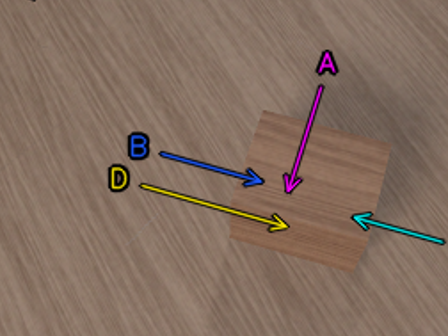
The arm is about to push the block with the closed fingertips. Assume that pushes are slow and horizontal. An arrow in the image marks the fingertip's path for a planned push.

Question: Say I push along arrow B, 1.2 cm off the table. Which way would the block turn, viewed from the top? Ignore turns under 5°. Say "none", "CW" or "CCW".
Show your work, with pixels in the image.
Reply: The push goes from (161, 153) to (260, 181).
In the image, it goes mostly right.
The center of mass is at (308, 192).
The push's line passes through the center of mass.
Pushing right, through the center of mass, slides it with almost no turn.
Answer: none
